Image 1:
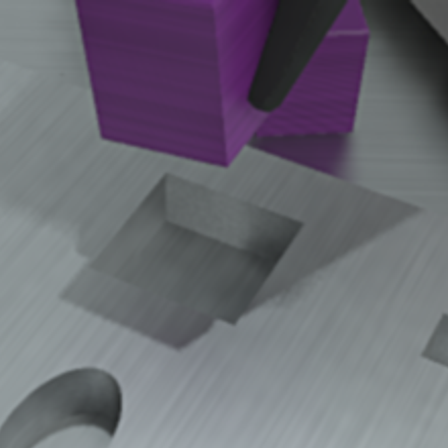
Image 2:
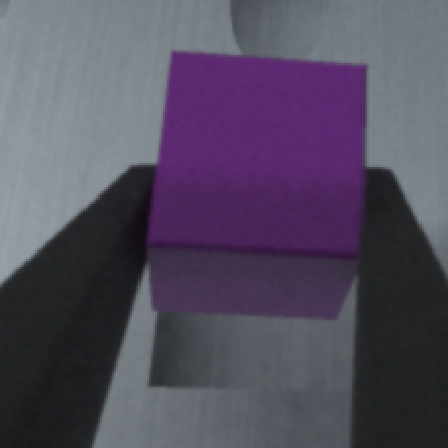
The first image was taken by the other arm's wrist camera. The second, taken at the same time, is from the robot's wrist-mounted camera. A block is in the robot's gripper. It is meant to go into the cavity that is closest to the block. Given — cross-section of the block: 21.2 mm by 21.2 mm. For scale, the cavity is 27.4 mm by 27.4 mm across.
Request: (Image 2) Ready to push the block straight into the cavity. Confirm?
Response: No. Swing the block's top 7 degrees left and 3 degrees away from the camera, pivoting on its lower end. Then push it straight in.
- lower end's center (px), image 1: [196, 116]
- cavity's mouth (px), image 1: [198, 244]
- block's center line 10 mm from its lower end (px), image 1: [189, 54]
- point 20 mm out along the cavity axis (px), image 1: [202, 148]
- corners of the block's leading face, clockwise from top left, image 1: [169, 69], [284, 92], [226, 168], [106, 140]
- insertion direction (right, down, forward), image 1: [-0.02, 0.56, 0.83]
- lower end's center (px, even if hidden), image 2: [251, 225]
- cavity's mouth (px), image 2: [258, 283]
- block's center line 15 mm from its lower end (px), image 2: [258, 181]
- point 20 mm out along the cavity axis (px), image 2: [245, 238]
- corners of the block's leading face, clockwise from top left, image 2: [176, 140], [337, 151], [331, 315], [156, 307]
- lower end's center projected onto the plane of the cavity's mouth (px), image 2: [267, 284]
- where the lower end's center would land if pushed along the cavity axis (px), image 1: [192, 242]
